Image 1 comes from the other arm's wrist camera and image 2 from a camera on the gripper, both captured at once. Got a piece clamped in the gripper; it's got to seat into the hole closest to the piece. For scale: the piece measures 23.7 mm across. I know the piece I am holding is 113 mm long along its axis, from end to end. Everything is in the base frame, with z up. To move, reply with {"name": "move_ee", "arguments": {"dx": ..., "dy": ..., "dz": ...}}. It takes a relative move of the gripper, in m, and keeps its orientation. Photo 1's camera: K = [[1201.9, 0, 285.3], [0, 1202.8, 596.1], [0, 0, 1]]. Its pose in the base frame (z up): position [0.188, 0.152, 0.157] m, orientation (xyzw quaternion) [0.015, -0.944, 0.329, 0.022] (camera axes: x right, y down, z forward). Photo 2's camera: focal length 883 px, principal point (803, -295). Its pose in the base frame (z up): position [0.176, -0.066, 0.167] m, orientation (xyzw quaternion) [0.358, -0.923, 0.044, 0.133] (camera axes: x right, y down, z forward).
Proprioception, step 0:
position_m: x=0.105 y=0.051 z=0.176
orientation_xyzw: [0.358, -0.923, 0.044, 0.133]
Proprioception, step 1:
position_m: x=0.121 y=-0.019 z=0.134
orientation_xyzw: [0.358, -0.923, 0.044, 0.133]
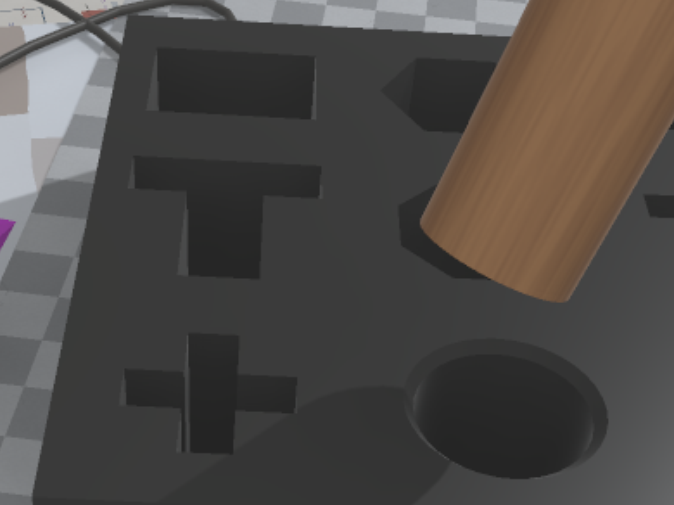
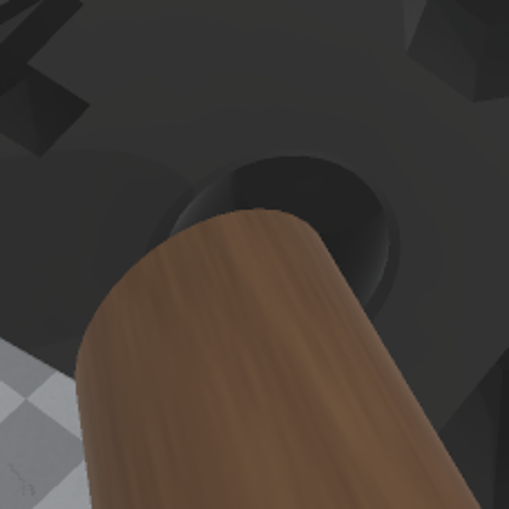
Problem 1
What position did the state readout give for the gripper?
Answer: x=0.121 y=-0.019 z=0.134
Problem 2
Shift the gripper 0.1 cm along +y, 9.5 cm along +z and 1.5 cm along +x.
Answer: {"name": "move_ee", "arguments": {"dx": 0.015, "dy": 0.001, "dz": 0.095}}
